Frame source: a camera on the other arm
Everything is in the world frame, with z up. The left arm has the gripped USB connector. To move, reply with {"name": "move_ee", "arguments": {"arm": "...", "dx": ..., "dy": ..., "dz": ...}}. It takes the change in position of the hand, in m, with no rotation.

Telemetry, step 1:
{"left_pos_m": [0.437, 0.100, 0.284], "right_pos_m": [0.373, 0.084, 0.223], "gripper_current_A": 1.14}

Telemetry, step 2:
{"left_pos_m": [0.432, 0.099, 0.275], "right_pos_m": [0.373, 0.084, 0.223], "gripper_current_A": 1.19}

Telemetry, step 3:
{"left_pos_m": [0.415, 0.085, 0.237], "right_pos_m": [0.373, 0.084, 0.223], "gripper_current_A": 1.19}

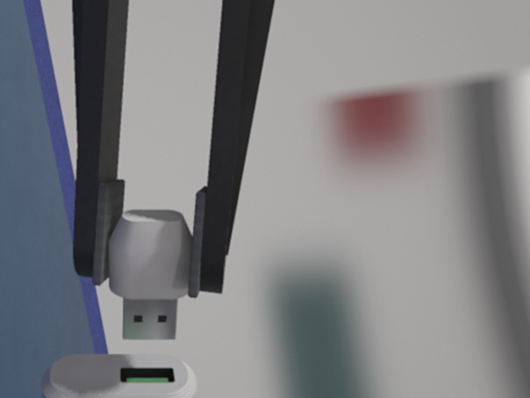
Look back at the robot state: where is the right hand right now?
[0.373, 0.084, 0.223]
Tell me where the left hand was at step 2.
[0.432, 0.099, 0.275]
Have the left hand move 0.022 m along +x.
{"name": "move_ee", "arguments": {"arm": "left", "dx": 0.022, "dy": 0.000, "dz": 0.000}}
